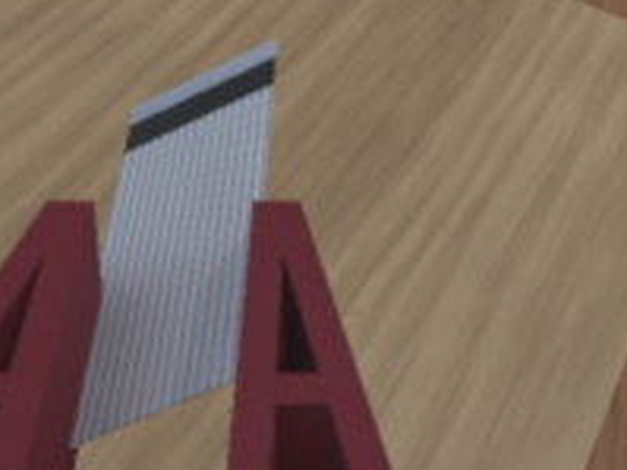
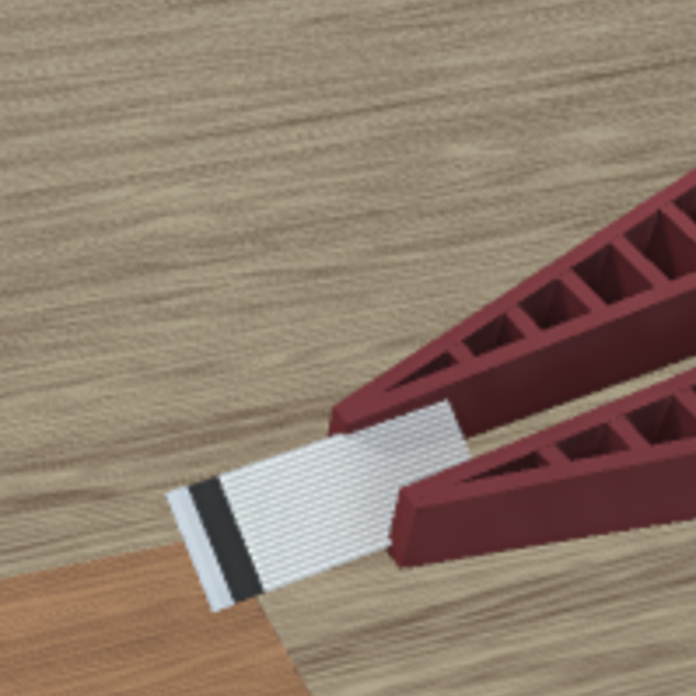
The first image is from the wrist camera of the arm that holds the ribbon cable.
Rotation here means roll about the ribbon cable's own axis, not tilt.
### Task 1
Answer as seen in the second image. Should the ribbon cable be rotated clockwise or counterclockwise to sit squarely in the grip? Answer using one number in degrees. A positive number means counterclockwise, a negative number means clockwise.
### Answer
30

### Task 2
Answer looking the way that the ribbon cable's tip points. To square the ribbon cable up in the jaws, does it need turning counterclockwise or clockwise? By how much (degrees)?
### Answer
clockwise, 30°
